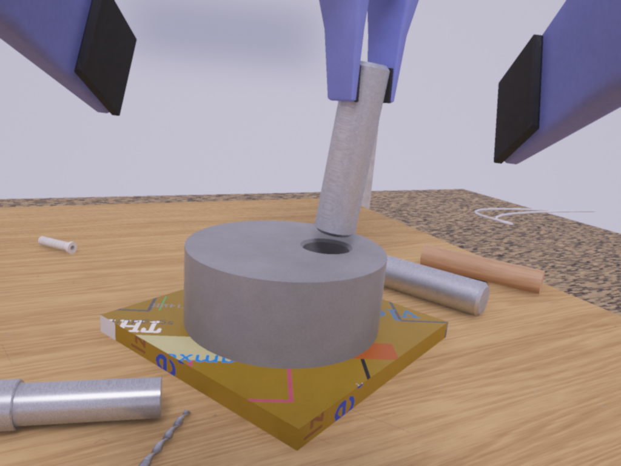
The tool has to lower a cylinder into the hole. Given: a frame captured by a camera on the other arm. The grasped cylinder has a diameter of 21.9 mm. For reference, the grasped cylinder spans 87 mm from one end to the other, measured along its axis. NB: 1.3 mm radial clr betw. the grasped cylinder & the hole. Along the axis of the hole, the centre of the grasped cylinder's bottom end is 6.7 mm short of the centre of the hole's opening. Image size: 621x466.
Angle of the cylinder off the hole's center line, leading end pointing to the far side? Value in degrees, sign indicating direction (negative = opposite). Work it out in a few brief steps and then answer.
If it were straight, the cylinder would be seen about 75° from end-on
It's seen about 74° from end-on
Its top leans 75 - 74 = 1° to the near side, so its leading end points to the far side
Answer: 1

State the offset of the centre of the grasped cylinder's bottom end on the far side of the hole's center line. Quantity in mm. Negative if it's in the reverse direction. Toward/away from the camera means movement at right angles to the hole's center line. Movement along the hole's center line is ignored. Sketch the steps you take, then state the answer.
Leading end at (334, 231), hole at (326, 246)
Gap along the axis ≈ 6.7 mm
Pushed straight in, it lands at (332, 243)
Its miss has a component of 2.8 px to the far side
Scale that way ≈ 0.54 px/mm
Offset = 2.8 / 0.54 = 5.2 mm
Answer: 5.2
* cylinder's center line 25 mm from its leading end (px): (343, 186)
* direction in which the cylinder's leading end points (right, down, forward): [-0.18, 0.94, 0.29]
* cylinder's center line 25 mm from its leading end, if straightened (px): (338, 185)
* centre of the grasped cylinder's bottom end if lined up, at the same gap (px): (327, 233)
